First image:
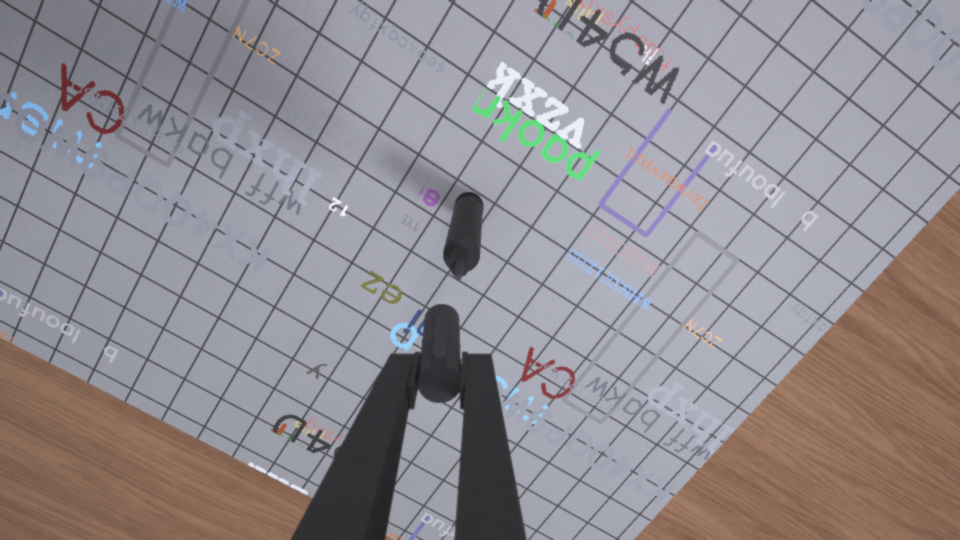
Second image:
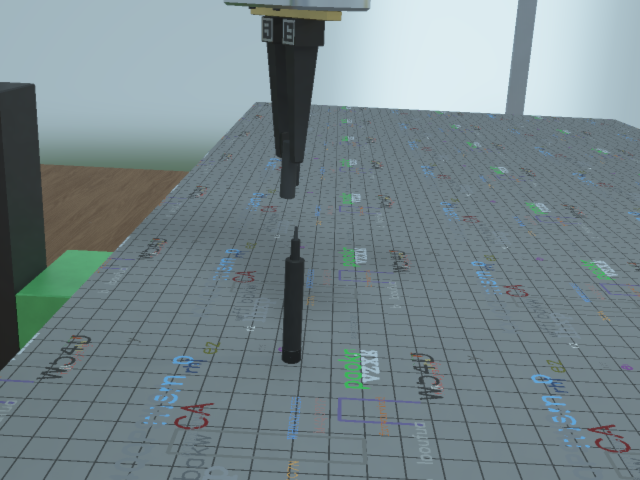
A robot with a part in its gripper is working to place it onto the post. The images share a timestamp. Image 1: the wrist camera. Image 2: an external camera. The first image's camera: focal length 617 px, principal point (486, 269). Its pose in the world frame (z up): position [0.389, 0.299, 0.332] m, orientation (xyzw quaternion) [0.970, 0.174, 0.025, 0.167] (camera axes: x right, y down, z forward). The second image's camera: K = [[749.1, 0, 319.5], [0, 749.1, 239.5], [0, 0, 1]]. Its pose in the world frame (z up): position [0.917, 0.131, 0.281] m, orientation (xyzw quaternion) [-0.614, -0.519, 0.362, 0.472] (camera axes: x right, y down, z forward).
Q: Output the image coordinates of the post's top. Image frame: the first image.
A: (457, 278)
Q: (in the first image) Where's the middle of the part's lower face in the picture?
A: (441, 319)
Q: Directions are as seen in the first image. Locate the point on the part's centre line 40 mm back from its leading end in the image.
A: (439, 383)
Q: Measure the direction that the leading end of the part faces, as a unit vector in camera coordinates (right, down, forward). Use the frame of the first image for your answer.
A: [-0.05, -0.33, 0.94]
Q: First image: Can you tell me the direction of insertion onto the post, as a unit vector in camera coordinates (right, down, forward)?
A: [0.01, -0.33, 0.94]
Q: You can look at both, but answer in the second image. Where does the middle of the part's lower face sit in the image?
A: (287, 196)
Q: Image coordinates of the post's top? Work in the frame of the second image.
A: (296, 226)
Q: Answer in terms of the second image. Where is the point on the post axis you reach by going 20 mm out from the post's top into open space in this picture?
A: (297, 199)
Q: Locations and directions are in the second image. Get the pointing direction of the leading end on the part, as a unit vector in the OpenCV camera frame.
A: [-0.08, 0.94, 0.34]
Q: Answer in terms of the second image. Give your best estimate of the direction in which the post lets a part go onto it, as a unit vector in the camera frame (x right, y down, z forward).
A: [-0.05, 0.96, 0.29]
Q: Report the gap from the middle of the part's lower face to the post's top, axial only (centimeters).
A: 2.17 cm
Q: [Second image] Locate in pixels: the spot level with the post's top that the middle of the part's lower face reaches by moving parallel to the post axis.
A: (286, 226)
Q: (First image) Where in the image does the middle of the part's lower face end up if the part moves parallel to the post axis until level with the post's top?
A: (446, 294)
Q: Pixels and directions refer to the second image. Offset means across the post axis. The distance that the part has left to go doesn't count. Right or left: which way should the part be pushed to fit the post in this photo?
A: It should be pushed to the right.
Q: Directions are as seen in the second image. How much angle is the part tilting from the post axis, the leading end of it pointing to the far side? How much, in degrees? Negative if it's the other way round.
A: 3
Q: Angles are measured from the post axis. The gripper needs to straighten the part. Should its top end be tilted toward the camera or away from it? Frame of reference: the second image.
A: away
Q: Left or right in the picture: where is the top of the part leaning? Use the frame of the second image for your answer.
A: Right
